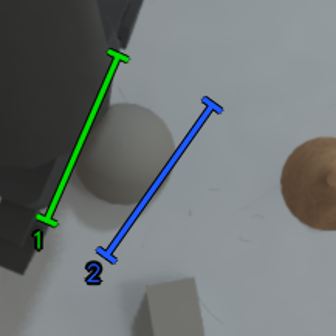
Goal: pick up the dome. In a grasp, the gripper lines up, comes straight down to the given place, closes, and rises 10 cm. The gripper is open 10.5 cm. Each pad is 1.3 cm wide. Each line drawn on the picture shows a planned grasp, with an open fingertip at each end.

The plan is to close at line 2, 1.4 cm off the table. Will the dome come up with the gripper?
No.
